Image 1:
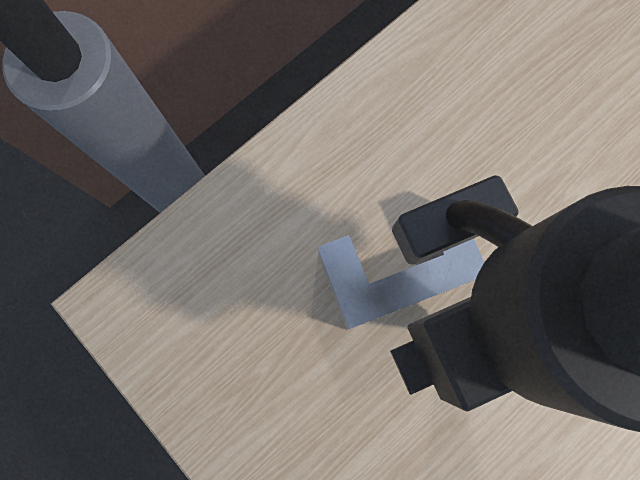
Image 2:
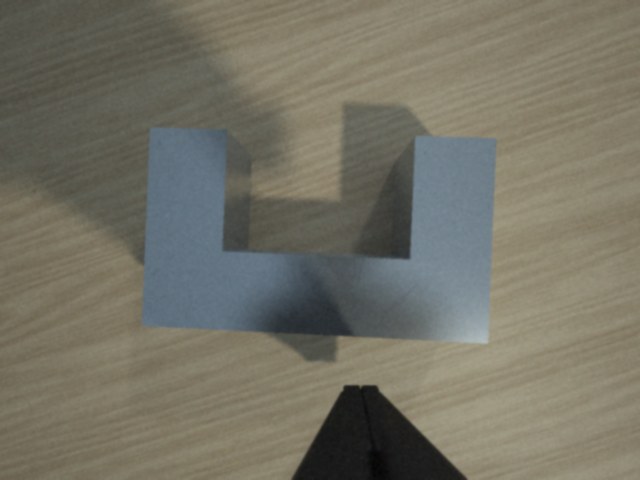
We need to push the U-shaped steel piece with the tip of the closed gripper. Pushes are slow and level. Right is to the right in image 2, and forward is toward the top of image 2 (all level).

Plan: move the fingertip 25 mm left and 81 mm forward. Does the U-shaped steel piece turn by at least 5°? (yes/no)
no
